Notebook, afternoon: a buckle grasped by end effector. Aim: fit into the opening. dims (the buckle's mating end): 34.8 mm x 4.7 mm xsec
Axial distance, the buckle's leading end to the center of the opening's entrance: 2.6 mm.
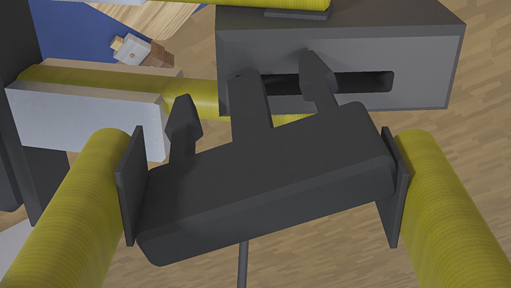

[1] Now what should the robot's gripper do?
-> Turn the buckle 18 degrees clockwise, as seen from its rear end. Move the buckle 14.4 mm right and 5.1 mm farther from the camera. Then guide it straight in.
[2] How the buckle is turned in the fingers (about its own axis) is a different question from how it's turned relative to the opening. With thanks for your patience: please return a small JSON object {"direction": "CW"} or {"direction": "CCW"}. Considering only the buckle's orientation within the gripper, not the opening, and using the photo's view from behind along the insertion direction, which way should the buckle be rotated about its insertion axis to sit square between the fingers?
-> {"direction": "CW"}
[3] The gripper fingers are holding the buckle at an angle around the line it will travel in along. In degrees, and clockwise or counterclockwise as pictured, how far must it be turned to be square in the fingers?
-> 19 degrees, clockwise
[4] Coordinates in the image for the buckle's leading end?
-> [246, 83]
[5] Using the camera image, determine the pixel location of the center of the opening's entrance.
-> [314, 83]
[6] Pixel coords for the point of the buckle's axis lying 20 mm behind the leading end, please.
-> [254, 133]
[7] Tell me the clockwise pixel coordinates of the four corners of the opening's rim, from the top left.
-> [234, 75], [395, 70], [391, 92], [235, 96]
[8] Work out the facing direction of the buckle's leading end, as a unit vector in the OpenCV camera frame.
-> [-0.09, -0.55, 0.83]
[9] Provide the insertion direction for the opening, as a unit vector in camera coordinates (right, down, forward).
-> [-0.05, -0.54, 0.84]
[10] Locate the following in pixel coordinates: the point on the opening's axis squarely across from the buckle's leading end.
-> [316, 89]
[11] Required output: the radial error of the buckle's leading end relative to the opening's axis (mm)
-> 15.3
